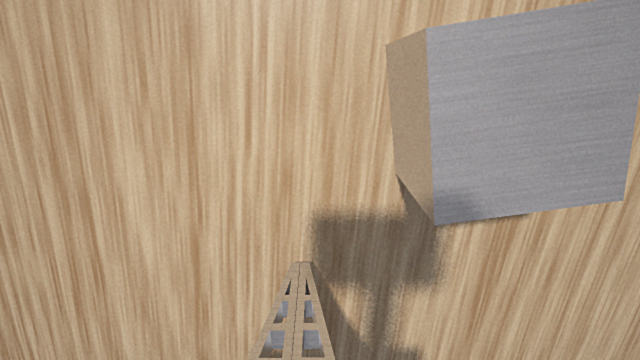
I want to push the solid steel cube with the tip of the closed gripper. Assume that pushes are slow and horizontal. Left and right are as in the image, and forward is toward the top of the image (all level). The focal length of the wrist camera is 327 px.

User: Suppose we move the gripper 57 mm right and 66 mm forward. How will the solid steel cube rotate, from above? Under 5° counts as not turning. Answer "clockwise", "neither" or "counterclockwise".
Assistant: counterclockwise

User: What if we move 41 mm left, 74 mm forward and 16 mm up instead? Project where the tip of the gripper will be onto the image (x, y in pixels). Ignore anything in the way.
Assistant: (155, 87)
